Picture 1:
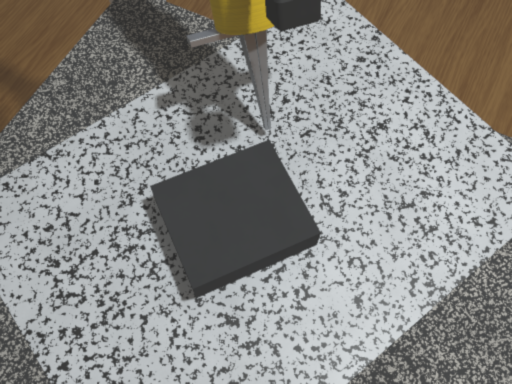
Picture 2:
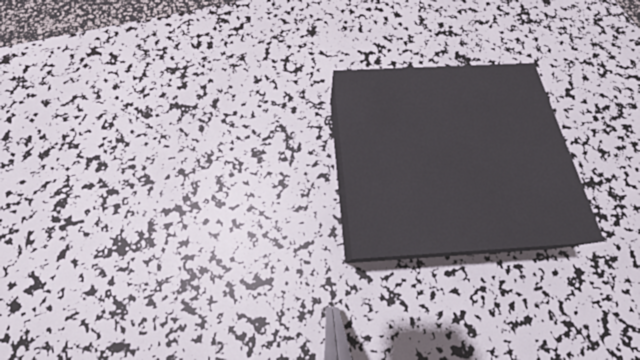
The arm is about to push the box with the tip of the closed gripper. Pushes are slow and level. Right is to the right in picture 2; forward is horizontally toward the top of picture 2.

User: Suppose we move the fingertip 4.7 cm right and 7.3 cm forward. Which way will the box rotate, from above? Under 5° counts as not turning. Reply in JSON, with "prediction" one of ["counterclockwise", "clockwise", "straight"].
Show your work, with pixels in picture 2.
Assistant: The push goes from (332, 310) to (410, 172).
In picture 2, it goes mostly up.
The center of mass is at (443, 159). Projected to the push's height, it's at (440, 162).
The push's line passes left of the center of mass.
Pushing up, left of the center of mass, turns it clockwise.
Answer: {"prediction": "clockwise"}

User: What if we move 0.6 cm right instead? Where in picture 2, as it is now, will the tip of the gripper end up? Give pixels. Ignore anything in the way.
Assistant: (344, 310)

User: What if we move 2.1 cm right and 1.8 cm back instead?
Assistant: (376, 351)

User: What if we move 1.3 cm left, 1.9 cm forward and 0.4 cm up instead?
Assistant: (305, 270)
